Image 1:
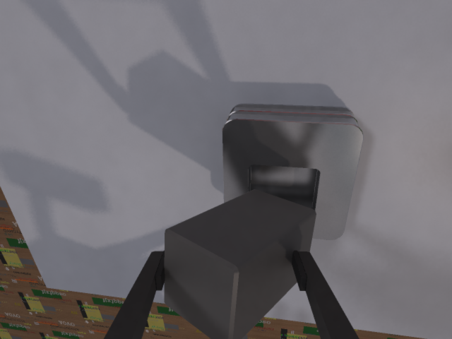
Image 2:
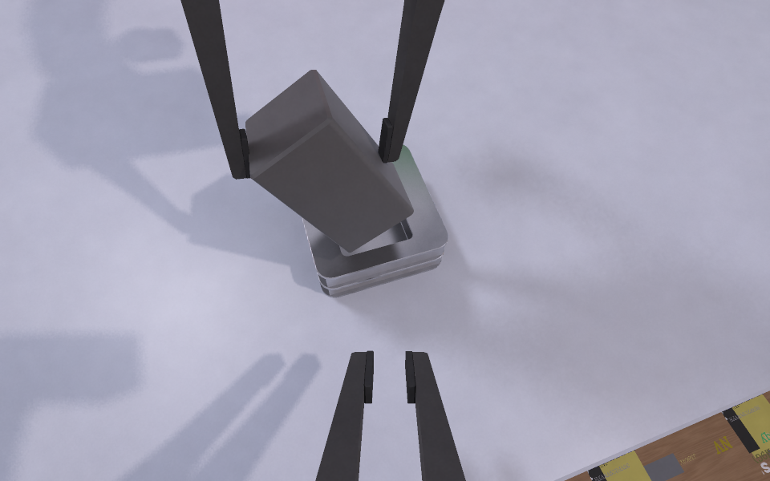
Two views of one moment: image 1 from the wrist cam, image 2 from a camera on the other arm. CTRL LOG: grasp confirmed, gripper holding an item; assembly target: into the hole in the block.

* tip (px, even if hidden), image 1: (279, 230)
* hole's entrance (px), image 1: (281, 196)
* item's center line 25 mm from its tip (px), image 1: (253, 248)
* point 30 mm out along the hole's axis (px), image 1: (280, 229)
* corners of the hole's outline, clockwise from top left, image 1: (248, 164), (321, 169), (312, 226), (247, 220)
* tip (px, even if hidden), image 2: (372, 207)
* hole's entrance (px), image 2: (368, 217)
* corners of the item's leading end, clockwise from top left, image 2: (336, 202), (392, 165), (413, 213), (350, 252)
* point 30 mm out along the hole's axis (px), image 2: (367, 184)
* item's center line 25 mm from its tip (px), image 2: (343, 179)
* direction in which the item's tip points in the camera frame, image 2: [0.50, 0.44, 0.74]
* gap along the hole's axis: 21 mm
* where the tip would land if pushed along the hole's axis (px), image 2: (372, 229)
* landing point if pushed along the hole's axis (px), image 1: (280, 207)

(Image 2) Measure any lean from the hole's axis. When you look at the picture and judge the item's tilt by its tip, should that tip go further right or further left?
The tip should go further left.

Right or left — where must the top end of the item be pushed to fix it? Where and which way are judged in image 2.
It must be pushed to the right.

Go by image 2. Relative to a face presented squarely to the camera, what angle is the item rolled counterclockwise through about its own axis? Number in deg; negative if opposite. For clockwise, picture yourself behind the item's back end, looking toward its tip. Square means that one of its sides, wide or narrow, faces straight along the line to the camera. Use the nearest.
-19

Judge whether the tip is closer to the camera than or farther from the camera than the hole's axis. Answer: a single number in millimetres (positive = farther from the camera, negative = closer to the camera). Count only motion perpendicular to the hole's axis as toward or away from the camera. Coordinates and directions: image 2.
-8

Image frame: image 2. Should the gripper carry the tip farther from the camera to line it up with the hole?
yes

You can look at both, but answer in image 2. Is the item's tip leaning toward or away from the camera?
It's leaning toward the camera.

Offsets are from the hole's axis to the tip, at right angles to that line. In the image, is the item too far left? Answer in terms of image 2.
No
